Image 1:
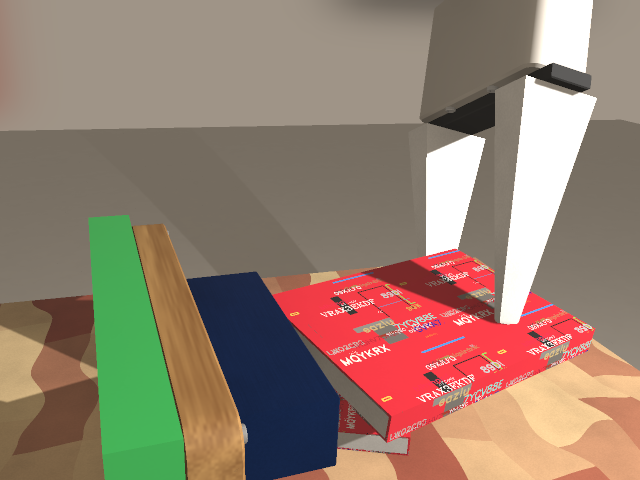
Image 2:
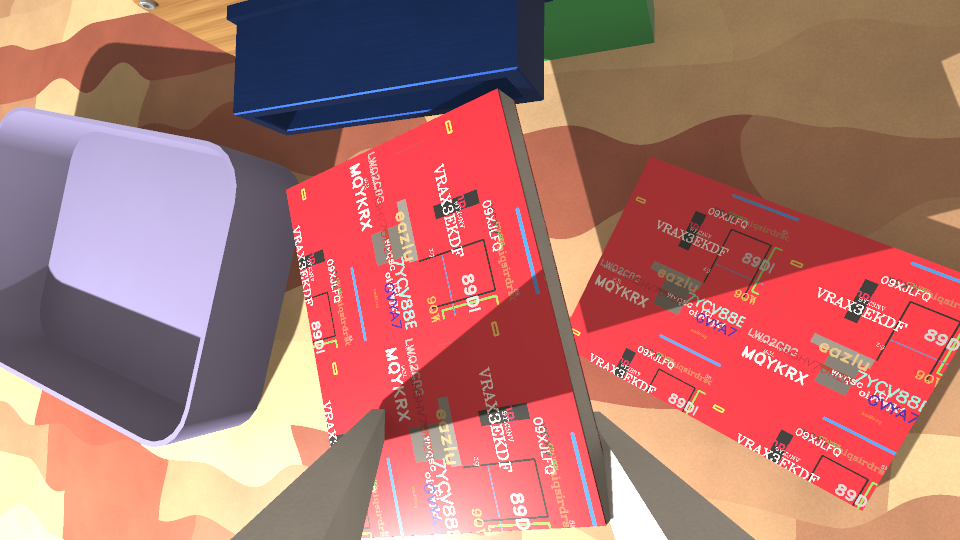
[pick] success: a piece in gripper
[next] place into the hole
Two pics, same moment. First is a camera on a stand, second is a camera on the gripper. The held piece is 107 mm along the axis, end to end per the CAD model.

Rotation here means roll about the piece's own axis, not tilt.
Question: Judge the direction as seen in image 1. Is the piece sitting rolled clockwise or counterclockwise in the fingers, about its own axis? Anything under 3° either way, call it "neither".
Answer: Clockwise
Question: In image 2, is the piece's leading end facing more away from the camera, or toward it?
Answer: Away
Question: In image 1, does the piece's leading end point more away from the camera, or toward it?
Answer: Toward
